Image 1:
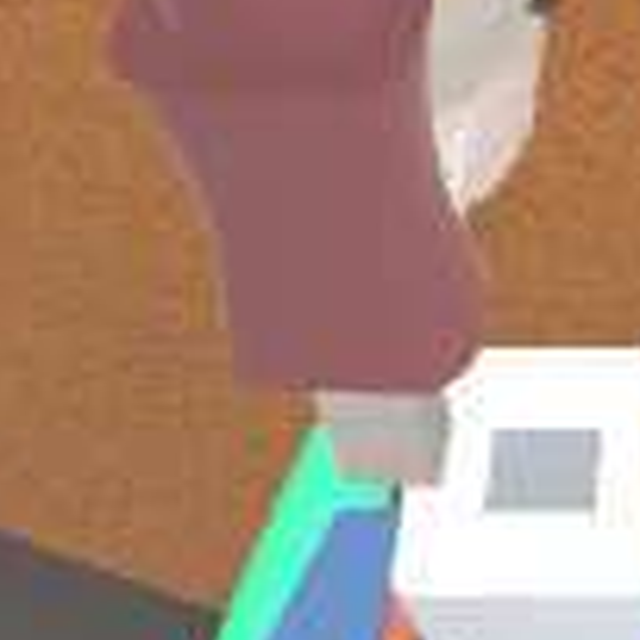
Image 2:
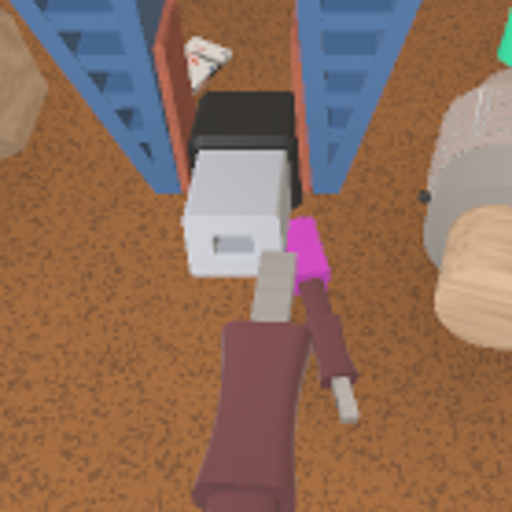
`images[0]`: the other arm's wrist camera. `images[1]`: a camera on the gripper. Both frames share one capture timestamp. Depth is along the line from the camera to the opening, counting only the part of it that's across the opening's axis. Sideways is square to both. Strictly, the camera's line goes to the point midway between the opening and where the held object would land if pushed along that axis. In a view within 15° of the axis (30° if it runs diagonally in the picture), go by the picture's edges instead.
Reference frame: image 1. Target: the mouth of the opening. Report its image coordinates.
(541, 465)
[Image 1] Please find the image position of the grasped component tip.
(399, 454)
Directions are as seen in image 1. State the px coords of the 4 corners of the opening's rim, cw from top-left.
(493, 427), (598, 426), (591, 505), (482, 506)
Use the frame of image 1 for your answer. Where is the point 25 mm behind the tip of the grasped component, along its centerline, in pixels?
(298, 100)
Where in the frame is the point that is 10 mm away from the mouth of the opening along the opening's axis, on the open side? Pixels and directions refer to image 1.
(508, 365)
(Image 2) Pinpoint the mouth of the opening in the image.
(233, 246)
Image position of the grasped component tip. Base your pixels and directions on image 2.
(279, 258)
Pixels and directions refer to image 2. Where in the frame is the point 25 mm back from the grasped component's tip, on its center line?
(251, 455)
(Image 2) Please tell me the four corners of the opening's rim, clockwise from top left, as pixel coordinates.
(213, 237), (252, 236), (254, 256), (215, 256)
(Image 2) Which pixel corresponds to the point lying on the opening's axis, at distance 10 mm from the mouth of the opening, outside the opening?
(223, 310)
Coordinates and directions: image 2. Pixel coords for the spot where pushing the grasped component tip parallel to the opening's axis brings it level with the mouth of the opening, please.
(280, 244)
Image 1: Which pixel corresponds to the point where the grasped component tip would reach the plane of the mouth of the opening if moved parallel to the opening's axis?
(409, 476)
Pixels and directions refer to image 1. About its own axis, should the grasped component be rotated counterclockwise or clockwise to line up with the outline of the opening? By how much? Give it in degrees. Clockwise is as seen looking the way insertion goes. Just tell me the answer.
counterclockwise, 2°
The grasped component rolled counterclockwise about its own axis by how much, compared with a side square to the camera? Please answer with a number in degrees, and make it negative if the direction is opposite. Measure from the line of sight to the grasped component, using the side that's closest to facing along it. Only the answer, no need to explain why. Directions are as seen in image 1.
-28
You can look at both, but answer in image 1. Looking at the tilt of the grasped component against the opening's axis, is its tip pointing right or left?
left
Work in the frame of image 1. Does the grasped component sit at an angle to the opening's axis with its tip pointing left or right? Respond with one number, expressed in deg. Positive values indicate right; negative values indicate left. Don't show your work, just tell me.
-4
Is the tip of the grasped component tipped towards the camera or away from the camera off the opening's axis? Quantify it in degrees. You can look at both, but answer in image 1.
towards, 3°
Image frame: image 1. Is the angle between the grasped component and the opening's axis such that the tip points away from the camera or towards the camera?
towards
